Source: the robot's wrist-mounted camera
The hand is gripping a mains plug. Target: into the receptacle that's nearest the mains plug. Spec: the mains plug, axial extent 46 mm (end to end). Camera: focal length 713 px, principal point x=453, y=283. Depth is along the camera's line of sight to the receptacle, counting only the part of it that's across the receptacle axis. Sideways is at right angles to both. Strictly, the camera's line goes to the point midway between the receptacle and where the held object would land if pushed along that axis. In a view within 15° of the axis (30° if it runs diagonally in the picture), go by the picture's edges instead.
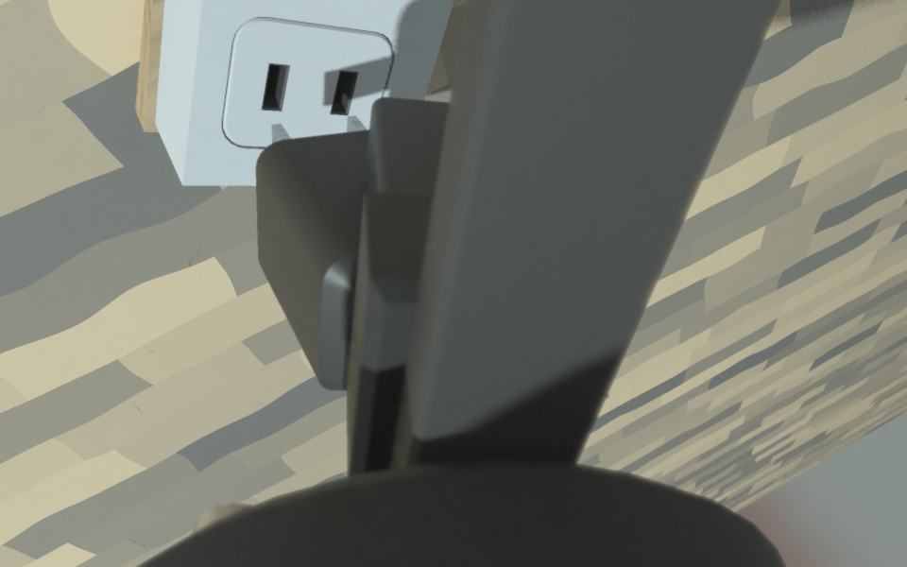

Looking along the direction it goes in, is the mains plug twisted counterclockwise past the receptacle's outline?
Yes.
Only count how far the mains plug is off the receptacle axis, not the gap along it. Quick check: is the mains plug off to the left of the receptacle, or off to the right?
It's off to the left.
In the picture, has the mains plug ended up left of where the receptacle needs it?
Yes
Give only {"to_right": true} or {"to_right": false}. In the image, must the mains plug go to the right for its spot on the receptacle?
{"to_right": true}
